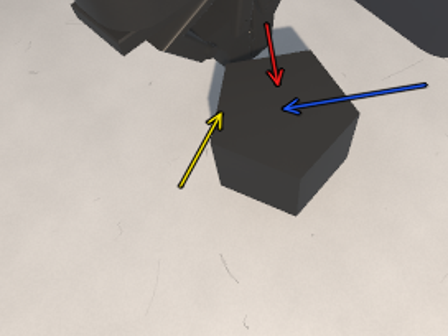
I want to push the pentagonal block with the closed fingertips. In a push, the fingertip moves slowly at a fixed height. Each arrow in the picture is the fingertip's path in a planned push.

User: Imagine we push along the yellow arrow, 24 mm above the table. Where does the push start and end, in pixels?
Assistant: From [180, 186] to [220, 114]

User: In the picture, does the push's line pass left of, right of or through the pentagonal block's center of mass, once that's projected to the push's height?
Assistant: Left of it

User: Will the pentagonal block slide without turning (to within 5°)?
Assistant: No.
